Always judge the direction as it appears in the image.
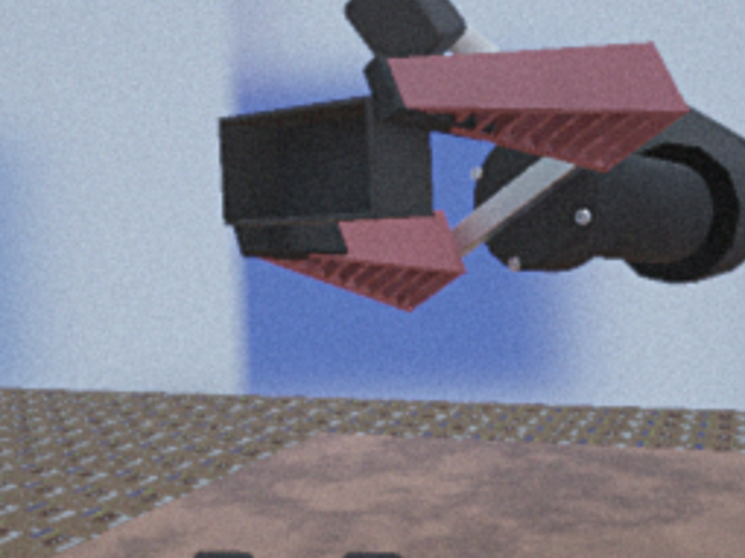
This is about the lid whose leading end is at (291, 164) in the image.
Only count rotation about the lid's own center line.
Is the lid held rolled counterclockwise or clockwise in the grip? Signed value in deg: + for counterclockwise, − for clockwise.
-28.8
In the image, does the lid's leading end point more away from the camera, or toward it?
Toward
